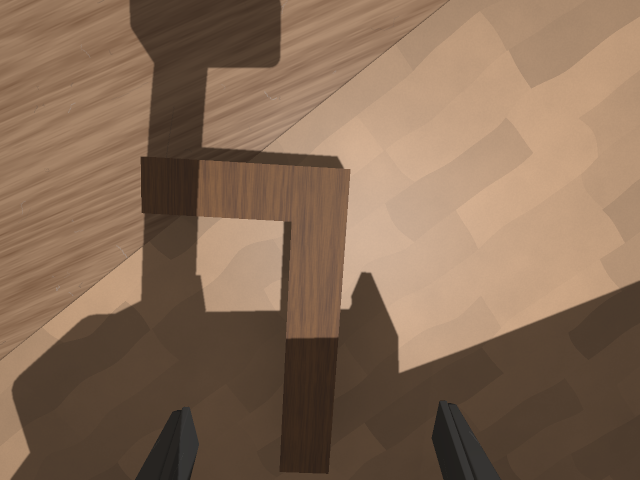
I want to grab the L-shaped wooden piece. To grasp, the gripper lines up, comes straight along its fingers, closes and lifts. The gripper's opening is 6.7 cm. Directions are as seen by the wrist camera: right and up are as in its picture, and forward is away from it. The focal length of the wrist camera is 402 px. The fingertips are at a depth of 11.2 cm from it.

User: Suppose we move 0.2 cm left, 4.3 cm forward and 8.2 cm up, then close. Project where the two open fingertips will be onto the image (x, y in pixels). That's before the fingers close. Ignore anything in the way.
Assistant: (224, 160) and (397, 158)

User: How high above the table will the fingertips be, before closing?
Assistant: 3.5 cm

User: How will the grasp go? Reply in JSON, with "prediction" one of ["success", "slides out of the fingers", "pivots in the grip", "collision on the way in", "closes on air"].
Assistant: {"prediction": "closes on air"}

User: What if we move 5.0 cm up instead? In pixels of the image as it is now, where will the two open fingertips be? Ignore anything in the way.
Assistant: (195, 245) and (434, 240)
